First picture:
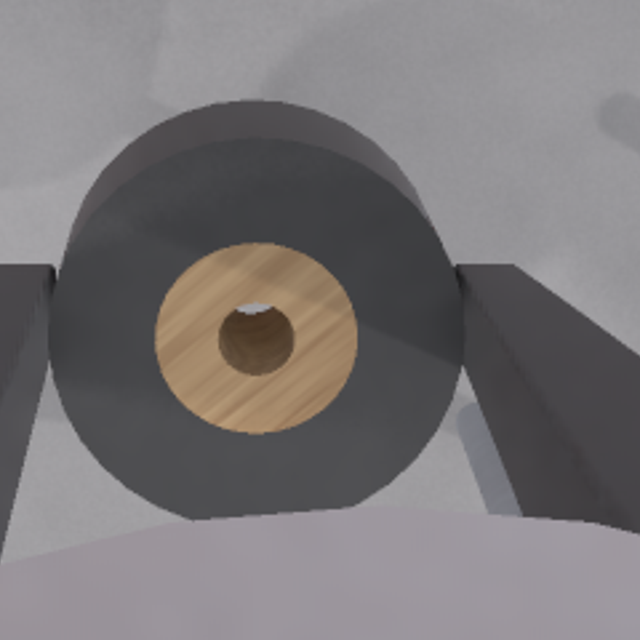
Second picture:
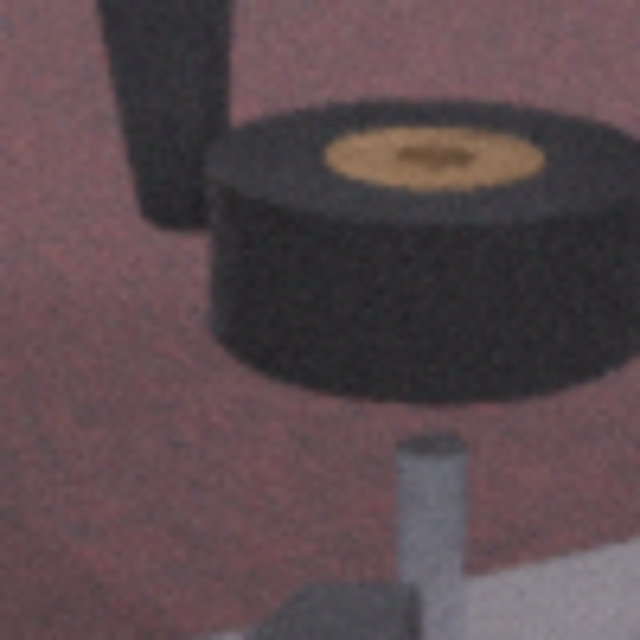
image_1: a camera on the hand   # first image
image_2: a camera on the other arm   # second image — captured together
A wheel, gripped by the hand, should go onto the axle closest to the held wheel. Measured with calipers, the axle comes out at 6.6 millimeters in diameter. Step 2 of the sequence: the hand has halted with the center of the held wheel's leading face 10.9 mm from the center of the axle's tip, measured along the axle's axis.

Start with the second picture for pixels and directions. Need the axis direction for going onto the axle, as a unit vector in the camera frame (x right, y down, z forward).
[-0.04, 0.96, 0.29]
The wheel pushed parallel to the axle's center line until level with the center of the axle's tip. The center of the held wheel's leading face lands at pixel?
(429, 435)
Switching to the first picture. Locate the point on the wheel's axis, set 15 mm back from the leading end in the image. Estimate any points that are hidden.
(255, 332)
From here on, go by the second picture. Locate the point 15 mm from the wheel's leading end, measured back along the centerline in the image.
(434, 175)
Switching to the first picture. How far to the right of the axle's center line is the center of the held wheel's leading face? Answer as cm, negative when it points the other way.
-0.1
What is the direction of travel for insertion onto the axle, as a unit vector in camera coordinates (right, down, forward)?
[0.00, -0.21, 0.98]
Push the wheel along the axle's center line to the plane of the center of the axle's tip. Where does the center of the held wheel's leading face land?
(248, 248)
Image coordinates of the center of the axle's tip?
(255, 266)
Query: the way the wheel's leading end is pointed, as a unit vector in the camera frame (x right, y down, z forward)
[0.00, -0.21, 0.98]
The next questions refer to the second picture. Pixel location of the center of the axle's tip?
(432, 444)
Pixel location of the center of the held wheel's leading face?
(431, 328)
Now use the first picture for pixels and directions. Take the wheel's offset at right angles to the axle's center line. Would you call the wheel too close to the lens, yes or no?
Yes
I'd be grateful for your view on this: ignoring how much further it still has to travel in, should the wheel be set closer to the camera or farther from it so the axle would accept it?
farther
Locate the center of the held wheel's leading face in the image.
(251, 280)
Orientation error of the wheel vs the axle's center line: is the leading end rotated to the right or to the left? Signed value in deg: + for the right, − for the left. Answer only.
0.0
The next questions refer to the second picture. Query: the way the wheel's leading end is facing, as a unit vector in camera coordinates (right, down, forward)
[-0.04, 0.96, 0.29]
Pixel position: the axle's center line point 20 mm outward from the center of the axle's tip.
(436, 243)
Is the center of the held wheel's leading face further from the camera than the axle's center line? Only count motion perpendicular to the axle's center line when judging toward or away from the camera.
Yes
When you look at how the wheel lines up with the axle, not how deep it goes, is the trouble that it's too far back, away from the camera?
Yes
